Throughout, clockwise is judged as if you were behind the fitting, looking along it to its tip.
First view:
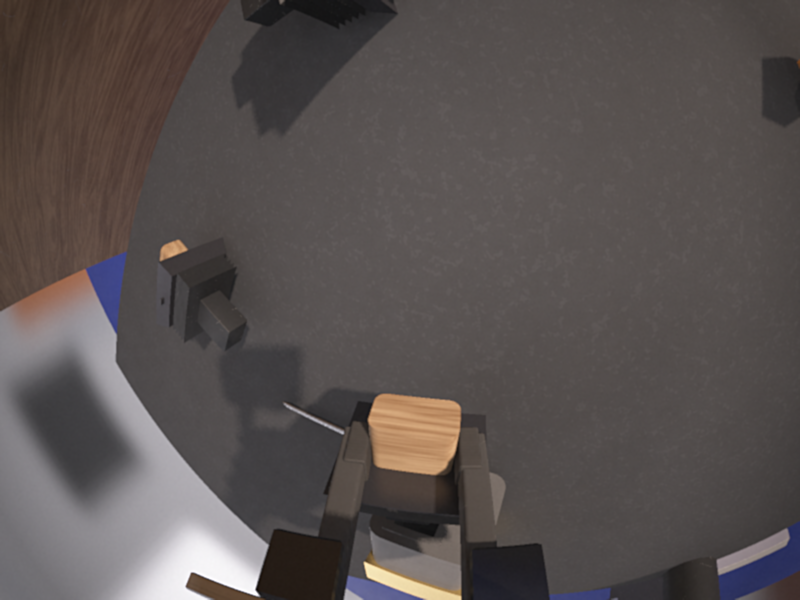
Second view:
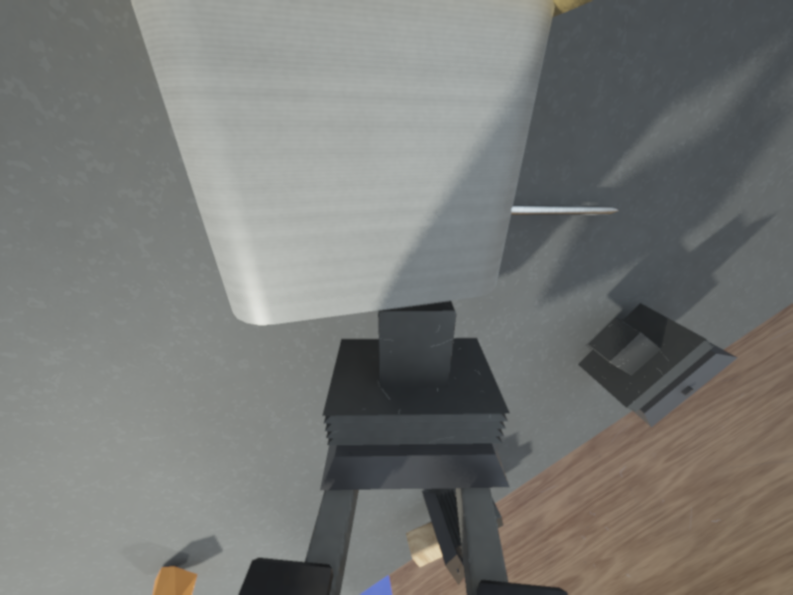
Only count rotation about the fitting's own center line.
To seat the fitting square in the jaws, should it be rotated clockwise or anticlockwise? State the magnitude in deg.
anticlockwise, 5°
